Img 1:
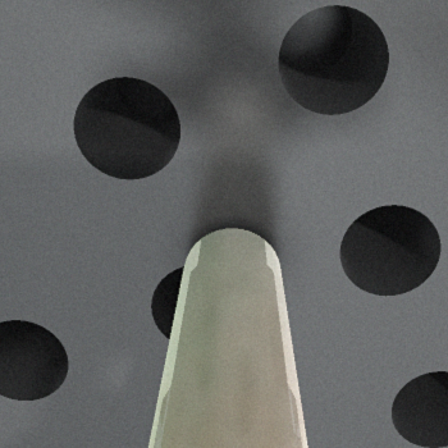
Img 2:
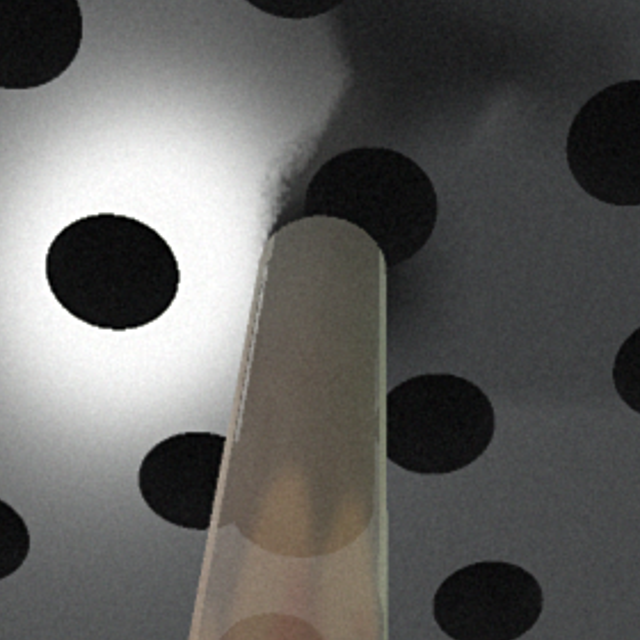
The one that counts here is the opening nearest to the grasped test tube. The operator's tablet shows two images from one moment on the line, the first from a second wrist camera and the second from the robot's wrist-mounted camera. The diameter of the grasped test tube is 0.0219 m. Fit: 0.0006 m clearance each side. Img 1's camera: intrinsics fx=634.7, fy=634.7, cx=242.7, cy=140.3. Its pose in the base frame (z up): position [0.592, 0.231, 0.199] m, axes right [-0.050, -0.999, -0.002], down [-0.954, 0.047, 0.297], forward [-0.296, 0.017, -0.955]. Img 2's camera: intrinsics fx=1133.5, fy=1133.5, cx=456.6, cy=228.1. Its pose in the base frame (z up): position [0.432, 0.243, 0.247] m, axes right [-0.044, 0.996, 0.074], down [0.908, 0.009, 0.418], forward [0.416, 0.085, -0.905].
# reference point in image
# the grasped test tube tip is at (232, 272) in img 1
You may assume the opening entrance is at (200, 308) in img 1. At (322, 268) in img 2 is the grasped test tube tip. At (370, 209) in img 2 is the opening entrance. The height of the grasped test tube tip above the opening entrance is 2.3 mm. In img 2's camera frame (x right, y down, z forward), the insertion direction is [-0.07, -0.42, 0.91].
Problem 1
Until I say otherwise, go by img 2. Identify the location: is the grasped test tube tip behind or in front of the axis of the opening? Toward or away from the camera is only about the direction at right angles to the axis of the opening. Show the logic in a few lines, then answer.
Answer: Img 2: leading end at (322, 268), opening at (370, 209)
Img 1: leading end at (232, 272), opening at (200, 308)
Let g be the gap along the axis, d the offset away from img 2's camera, and s the offset to the right in img 2
s ≈ -8.0 mm
In img 2 it looks 10.2 mm out along the axis: 0.4 g + 0.91 d + 0.05 s = 10.2
In img 1 it looks -8.7 mm out along the axis: 0.53 g - 0.84 d + 0.12 s = -8.7
Solving: g = 2.3 mm, d = 10.6 mm
=> behind
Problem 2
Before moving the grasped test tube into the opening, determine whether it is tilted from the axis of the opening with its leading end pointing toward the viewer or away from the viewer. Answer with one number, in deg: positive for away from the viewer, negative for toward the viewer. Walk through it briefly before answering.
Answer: Leading end at (322, 268)
50 mm back along its center line: (305, 459)
If it were straight, that would be at (310, 437)
The difference has a component of 22.6 px away from the viewer
At about 6.16 px/mm, that's 22.6 / 6.16 = 3.7 mm
Its back end leans asin(3.7 / 50) = 4° that way, so its leading end points toward the viewer
=> -4
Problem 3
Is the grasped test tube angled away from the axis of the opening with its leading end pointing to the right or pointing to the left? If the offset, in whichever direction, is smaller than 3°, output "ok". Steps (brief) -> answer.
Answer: Leading end at (322, 268)
50 mm back along its center line: (305, 459)
If it were straight, that would be at (310, 437)
The difference has a component of 4.0 px to the left
At about 7.49 px/mm, that's 4.0 / 7.49 = 0.5 mm
Its back end leans asin(0.5 / 50) = 1° that way, so its leading end points to the right
=> ok
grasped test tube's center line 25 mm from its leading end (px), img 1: (231, 328)
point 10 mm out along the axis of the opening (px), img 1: (197, 332)
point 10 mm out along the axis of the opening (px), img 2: (371, 234)
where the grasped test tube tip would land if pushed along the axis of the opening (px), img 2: (323, 263)
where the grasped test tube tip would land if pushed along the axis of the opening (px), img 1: (232, 267)
